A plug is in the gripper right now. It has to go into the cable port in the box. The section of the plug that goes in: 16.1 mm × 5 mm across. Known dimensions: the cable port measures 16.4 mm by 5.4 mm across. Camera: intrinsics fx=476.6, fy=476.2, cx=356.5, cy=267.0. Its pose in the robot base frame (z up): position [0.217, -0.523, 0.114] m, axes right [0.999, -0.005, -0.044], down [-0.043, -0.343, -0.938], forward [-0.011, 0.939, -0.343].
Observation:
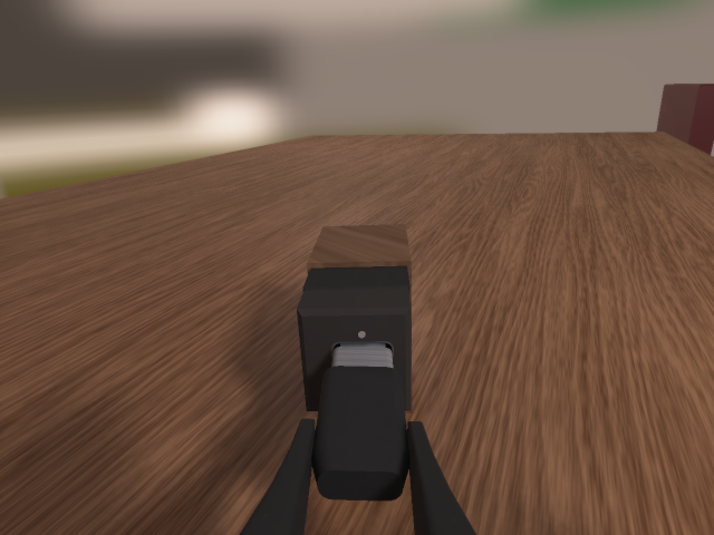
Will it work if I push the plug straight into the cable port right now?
Not yet. Roll the plug 3 degrees counterclockwise, as seen from its rear end. Then push it straight in.

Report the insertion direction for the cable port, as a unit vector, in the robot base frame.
[0.06, 1.00, 0.00]

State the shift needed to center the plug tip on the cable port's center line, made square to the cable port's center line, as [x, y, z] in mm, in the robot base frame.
[-0.1, 0.0, -0.1]

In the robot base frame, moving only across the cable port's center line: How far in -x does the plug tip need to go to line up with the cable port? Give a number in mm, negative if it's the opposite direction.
0.1
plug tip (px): [362, 354]
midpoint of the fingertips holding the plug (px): [361, 428]
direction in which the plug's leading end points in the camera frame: [0.02, -0.37, 0.93]
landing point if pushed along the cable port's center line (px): [362, 351]
